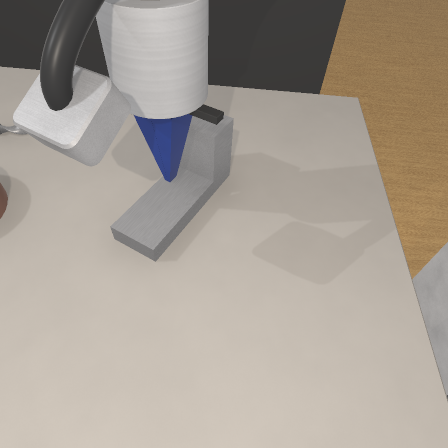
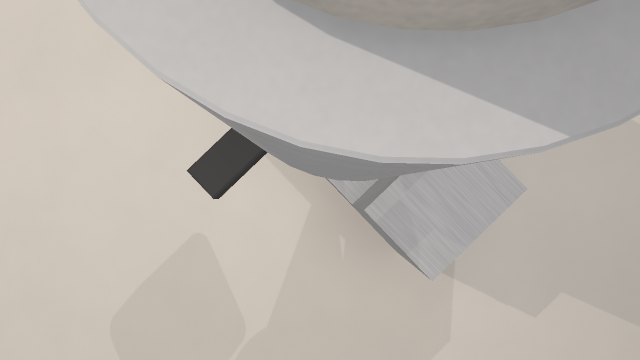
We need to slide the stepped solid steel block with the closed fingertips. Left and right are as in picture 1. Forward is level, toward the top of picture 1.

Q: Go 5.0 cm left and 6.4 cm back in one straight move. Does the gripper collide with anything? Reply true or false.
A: false
